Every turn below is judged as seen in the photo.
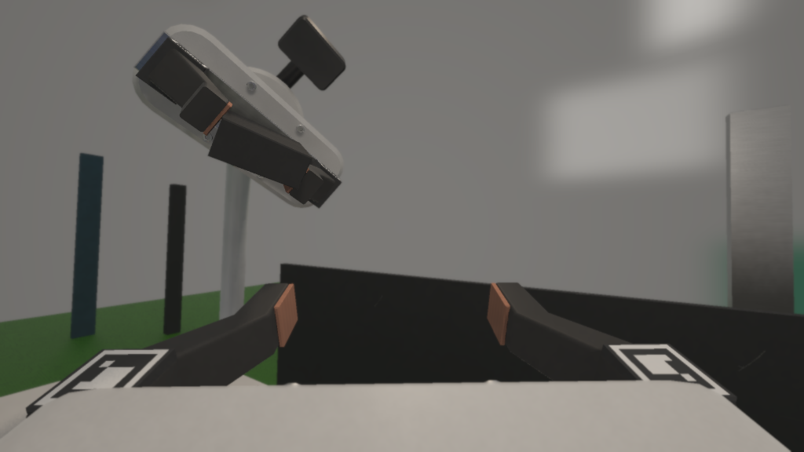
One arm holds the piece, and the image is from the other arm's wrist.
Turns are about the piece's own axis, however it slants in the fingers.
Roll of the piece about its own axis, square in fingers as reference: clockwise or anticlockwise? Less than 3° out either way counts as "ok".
anticlockwise
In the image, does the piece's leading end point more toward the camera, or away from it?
toward
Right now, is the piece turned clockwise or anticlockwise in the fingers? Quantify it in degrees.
anticlockwise, 16°
